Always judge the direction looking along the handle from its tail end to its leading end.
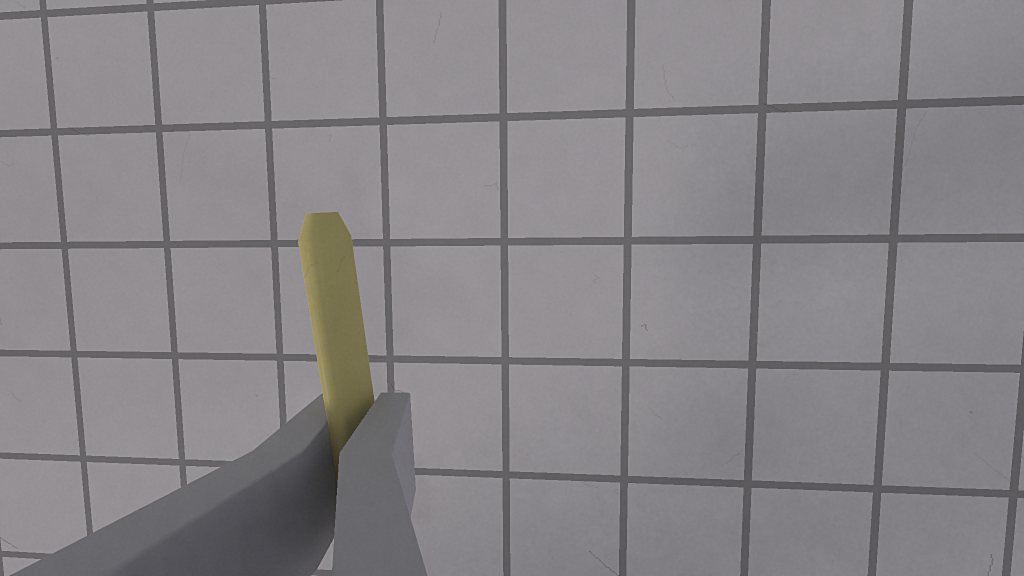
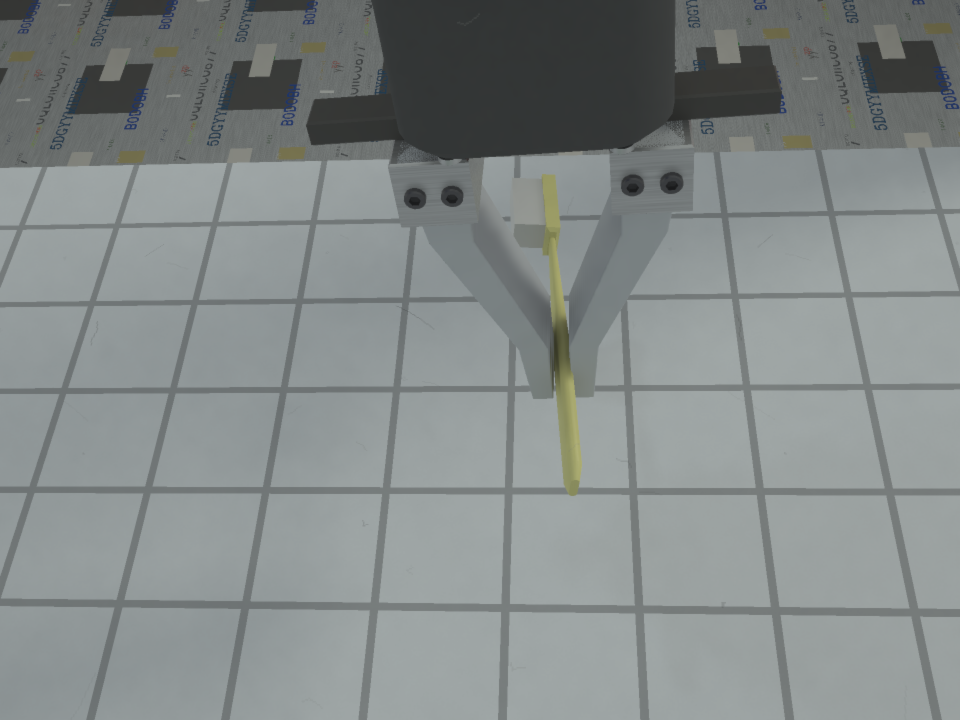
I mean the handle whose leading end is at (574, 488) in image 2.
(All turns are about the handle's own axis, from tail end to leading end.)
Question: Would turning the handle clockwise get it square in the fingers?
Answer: yes
